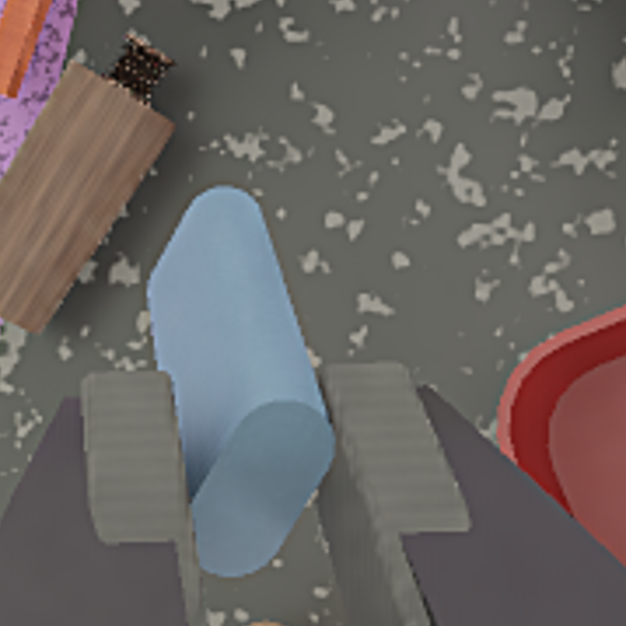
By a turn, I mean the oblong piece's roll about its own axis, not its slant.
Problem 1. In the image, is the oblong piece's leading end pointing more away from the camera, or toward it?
away
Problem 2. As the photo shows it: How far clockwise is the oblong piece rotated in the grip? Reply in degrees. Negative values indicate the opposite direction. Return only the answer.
29
